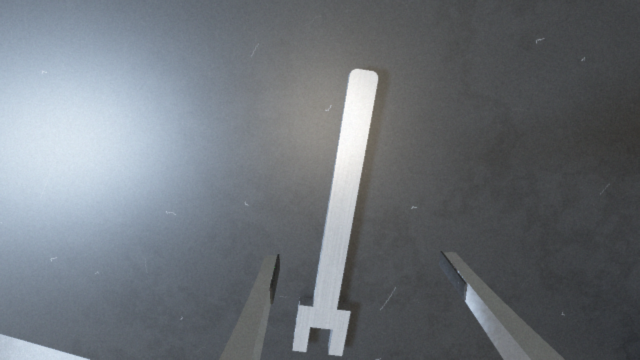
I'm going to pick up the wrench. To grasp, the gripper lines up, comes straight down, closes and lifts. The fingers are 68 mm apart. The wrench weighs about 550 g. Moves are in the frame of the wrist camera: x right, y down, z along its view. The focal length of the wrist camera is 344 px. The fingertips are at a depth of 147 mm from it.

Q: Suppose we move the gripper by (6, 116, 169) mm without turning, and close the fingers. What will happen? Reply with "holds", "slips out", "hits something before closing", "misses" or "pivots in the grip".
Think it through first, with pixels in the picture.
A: Open fingertips: (307, 344) and (381, 342)
Their height above the table: 6 mm
Way in: a finger hits the wrench at (307, 345).
Answer: hits something before closing

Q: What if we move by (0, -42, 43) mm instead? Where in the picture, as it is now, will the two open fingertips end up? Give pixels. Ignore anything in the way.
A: (289, 165) and (412, 163)
